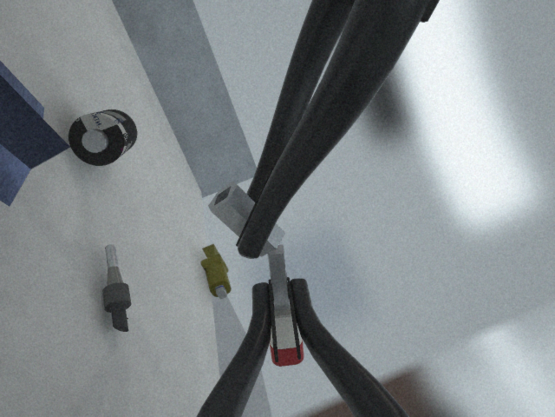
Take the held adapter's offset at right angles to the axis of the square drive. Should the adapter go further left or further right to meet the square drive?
right
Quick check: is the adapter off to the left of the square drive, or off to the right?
It's off to the left.
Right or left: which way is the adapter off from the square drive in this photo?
It's off to the left.
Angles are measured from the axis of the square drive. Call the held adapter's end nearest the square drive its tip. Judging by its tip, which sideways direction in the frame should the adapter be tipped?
Left
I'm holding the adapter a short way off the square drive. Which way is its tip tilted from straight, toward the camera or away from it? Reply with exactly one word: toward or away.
away
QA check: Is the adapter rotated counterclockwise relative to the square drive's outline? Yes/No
No
